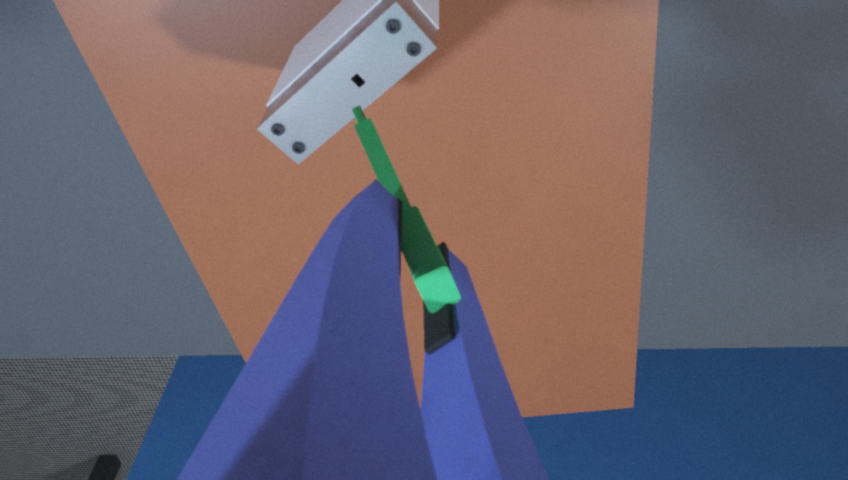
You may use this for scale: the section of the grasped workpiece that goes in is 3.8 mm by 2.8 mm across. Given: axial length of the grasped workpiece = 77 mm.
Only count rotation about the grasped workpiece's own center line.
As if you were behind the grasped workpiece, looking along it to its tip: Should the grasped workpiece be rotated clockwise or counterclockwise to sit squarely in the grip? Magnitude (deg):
20.7° counterclockwise

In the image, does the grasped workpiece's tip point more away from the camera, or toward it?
away
